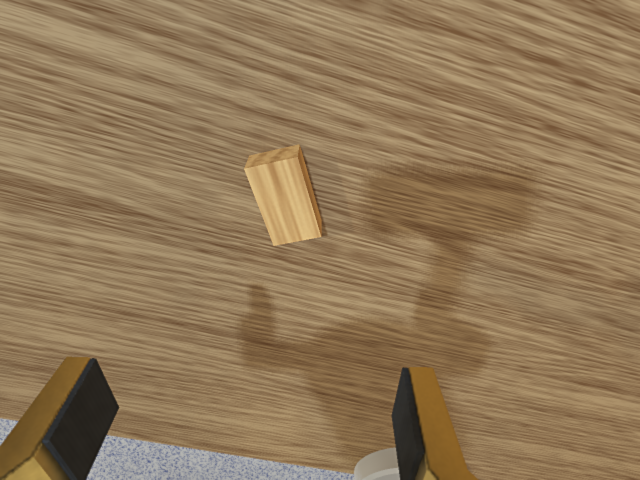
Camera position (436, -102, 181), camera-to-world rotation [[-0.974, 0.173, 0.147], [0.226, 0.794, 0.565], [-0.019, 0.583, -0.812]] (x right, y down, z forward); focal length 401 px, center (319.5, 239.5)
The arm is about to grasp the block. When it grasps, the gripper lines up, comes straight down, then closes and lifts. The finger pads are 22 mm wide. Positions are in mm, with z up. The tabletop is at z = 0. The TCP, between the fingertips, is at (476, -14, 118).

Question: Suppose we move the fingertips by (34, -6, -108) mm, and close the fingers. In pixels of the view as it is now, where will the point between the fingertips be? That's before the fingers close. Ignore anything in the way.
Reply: (217, 194)

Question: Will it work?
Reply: No

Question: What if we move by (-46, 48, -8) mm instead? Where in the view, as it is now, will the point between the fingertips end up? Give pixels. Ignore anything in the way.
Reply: (434, 435)

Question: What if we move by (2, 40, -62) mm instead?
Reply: (299, 318)

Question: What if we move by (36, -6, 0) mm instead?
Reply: (121, 391)

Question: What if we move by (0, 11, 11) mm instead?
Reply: (259, 448)
